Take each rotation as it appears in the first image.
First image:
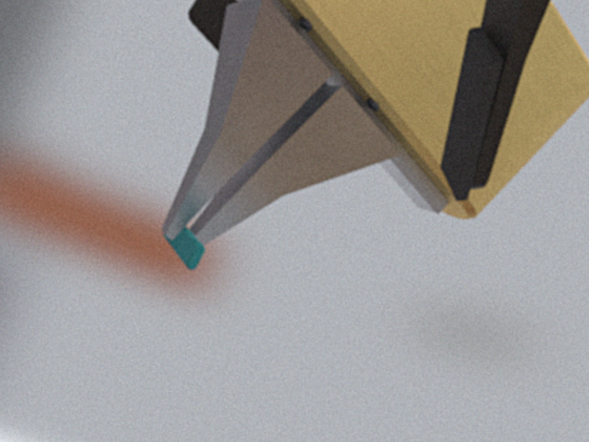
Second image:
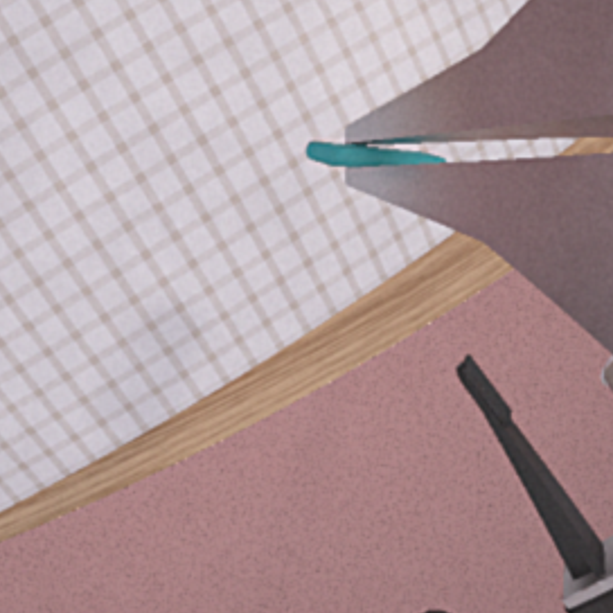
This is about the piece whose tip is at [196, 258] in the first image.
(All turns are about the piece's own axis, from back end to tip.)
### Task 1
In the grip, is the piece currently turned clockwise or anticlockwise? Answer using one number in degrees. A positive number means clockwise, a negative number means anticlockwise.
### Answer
-15
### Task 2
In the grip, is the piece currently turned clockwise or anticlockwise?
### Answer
Anticlockwise
